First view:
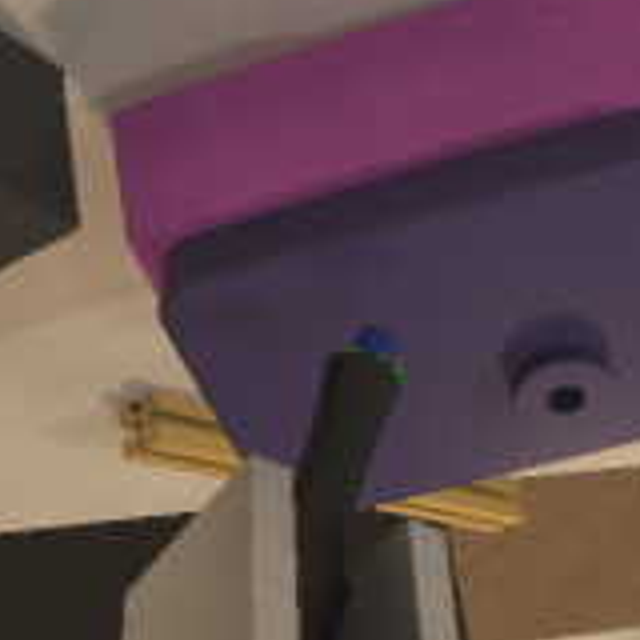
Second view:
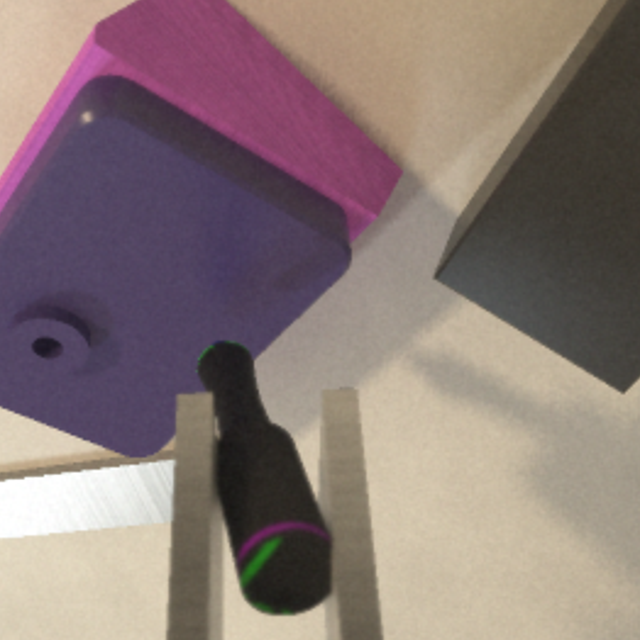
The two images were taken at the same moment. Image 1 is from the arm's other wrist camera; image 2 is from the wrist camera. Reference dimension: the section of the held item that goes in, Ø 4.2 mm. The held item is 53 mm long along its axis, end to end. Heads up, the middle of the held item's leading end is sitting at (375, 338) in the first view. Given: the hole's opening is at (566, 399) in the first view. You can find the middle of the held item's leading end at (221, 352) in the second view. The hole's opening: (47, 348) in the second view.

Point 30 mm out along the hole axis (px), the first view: (611, 609)
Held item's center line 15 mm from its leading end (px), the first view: (337, 453)
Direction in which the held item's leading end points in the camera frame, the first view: [0.29, -0.86, 0.43]
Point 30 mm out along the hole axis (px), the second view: (22, 510)
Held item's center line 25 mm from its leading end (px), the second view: (248, 439)
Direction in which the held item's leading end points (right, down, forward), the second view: [-0.18, -0.53, 0.83]
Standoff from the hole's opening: 3.5 mm
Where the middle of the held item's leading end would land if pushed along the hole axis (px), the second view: (221, 335)
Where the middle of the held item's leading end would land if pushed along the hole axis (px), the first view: (373, 316)
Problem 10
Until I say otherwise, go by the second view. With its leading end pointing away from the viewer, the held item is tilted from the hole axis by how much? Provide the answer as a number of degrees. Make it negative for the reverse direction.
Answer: +20
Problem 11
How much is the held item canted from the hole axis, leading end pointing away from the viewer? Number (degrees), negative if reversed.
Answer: +20
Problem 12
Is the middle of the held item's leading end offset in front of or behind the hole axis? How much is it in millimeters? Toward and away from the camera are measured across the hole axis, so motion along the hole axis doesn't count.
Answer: 6.2 mm in front
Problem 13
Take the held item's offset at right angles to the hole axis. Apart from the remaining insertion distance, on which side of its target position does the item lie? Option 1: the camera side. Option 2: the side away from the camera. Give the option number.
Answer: 1
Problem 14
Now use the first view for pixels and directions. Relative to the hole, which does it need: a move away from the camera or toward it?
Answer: away
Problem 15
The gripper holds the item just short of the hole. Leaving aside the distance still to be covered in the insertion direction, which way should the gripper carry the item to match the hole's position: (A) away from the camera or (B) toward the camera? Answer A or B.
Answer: A
